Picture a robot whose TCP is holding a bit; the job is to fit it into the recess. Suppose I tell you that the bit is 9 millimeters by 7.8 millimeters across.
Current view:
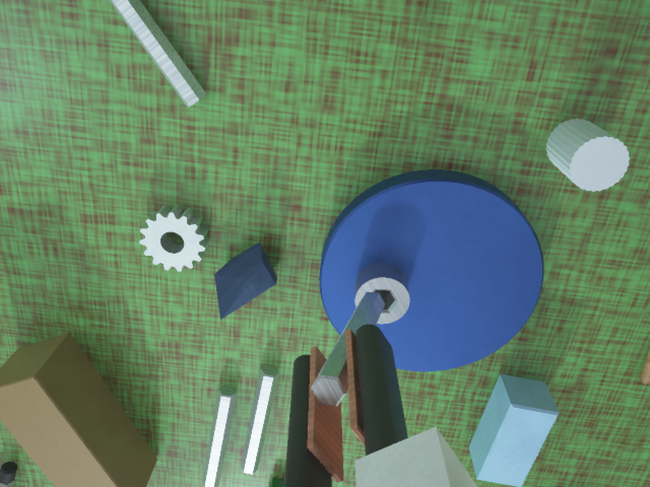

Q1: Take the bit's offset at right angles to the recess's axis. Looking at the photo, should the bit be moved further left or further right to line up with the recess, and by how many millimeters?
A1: Further right, 4 mm
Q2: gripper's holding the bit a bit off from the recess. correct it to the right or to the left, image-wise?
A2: to the right
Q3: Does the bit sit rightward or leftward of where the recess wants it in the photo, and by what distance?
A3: Leftward, 4 mm
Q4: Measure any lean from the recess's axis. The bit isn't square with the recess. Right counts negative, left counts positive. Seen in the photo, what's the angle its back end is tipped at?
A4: 10°
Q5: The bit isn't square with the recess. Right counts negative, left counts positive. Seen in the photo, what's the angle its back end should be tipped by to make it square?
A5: -10°
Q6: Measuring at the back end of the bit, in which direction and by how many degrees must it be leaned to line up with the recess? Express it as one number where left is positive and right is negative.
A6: -10°
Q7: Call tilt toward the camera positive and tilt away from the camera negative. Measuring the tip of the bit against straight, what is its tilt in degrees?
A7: -13°
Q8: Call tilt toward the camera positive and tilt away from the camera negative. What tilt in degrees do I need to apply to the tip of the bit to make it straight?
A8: +13°
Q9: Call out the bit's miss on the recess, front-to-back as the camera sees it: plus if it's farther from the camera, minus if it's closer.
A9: -10 mm
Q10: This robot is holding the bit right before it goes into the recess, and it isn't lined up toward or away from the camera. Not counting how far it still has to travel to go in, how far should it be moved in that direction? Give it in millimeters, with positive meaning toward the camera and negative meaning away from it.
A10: -10 mm
